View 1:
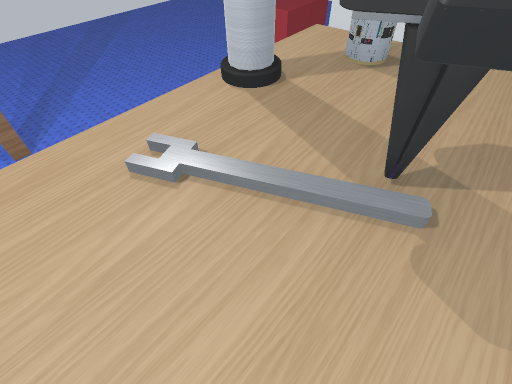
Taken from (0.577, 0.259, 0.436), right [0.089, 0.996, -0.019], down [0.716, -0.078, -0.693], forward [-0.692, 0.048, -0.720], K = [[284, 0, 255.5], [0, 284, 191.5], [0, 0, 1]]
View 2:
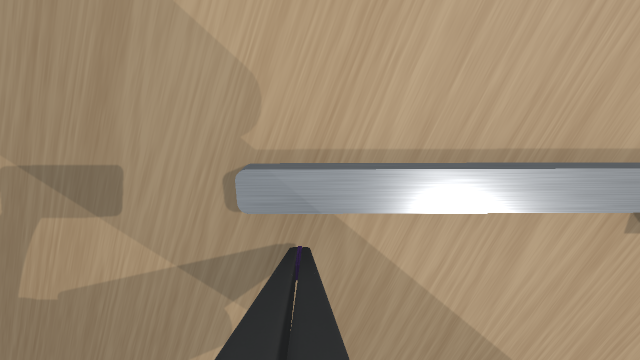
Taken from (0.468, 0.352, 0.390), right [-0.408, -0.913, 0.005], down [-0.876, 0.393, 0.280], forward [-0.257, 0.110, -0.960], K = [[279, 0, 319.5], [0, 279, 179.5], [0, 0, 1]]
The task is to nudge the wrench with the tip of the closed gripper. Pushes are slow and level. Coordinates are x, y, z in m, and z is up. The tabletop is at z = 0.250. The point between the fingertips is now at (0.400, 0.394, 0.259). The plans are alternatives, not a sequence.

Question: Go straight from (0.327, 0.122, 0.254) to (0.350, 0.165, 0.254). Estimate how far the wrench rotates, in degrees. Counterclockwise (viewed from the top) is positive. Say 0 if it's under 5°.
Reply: 0

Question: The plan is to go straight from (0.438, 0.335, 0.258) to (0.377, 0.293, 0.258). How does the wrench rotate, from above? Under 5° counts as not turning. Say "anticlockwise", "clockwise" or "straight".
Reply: anticlockwise

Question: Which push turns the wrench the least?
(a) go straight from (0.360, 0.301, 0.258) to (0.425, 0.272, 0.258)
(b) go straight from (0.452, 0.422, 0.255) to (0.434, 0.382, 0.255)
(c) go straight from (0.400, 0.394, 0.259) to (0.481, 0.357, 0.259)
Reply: (b)

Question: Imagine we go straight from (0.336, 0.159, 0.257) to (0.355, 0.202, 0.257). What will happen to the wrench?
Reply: It slides along with almost no turn.

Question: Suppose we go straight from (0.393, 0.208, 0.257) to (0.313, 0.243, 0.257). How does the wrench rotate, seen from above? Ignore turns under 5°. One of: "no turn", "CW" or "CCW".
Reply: CW

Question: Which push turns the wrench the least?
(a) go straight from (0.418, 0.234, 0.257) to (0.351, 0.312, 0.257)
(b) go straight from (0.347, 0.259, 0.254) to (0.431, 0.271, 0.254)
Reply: (a)

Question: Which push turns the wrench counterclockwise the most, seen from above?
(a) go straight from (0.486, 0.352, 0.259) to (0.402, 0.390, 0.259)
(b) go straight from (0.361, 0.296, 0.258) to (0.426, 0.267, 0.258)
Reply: (a)

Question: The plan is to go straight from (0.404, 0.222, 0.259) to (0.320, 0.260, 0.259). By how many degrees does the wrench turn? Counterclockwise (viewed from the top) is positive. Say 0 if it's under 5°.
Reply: -27

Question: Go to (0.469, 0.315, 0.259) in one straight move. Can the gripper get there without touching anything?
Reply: No

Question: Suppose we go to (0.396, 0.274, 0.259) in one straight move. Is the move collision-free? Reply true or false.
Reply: false
